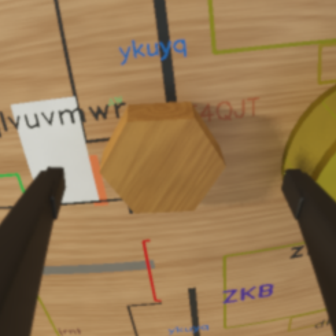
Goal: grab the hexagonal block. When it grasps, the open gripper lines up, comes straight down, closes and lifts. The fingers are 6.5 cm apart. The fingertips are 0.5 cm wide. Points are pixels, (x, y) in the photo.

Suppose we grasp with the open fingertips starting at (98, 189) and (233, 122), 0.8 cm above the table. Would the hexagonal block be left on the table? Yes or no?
No
